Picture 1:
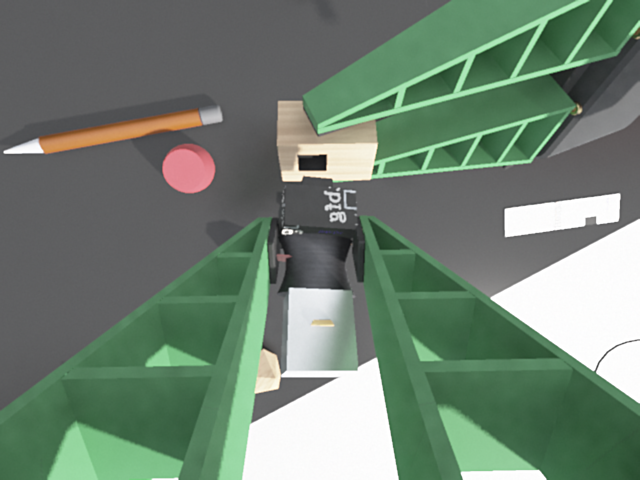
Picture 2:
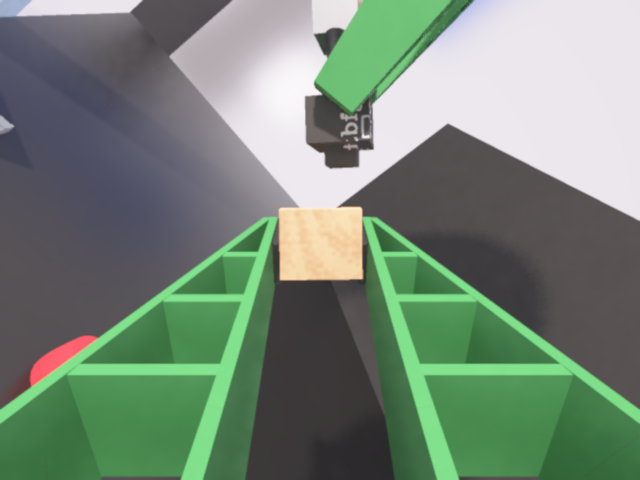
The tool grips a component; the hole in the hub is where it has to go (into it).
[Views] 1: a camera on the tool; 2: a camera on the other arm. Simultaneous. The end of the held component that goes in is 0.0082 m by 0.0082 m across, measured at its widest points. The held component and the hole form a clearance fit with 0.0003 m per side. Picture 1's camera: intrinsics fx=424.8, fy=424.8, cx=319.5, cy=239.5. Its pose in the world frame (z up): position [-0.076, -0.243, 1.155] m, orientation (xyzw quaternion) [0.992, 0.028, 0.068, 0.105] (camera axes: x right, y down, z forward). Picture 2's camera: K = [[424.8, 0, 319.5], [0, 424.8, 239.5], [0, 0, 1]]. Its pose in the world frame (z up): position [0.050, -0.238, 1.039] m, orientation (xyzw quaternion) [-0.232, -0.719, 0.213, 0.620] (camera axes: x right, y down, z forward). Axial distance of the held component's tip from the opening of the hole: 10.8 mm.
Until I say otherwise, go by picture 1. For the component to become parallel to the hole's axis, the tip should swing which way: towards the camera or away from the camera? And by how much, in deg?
away, 1°
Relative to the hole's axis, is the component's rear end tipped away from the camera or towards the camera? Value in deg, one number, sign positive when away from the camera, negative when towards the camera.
1
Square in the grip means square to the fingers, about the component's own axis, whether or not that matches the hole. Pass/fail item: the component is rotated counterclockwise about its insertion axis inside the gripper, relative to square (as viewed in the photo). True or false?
False
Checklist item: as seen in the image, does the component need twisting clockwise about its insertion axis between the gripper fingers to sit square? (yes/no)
No
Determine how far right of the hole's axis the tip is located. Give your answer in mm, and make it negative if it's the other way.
0.6
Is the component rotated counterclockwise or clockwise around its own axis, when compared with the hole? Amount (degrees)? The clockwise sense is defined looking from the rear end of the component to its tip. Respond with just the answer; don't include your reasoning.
clockwise, 12°
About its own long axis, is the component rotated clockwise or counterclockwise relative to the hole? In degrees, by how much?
clockwise, 12°
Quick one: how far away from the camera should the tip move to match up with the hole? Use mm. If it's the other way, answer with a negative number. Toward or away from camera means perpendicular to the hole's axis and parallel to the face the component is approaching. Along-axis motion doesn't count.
5.6
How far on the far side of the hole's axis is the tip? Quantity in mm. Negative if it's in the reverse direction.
-5.6
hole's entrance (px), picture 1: [312, 163]
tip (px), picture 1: [314, 184]
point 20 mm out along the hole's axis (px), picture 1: [313, 223]
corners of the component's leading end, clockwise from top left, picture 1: [303, 175], [331, 178], [325, 192], [298, 190]
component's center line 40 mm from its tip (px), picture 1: [317, 331]
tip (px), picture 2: [342, 166]
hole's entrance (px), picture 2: [321, 208]
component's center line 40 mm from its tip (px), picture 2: [338, 8]
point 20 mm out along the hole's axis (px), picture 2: [321, 131]
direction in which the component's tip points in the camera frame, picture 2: [0.03, 1.00, 0.07]
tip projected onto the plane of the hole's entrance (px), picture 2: [342, 208]
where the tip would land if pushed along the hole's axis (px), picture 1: [314, 151]
